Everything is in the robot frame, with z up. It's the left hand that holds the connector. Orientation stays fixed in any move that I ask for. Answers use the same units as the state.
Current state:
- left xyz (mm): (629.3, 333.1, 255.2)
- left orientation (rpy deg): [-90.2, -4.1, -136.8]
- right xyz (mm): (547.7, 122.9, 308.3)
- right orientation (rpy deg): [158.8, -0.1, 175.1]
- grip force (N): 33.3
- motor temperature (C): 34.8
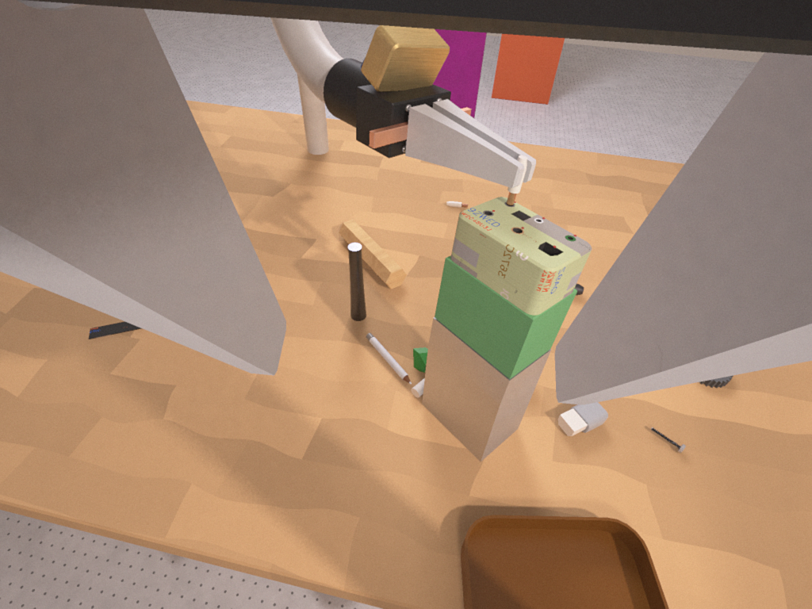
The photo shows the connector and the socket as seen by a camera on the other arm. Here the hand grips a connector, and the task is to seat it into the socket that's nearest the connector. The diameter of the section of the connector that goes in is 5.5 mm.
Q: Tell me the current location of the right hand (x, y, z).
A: (547.7, 122.9, 308.3)
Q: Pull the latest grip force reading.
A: 33.3 N
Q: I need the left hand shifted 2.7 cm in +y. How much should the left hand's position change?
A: (0.0, 27.0, 0.0)
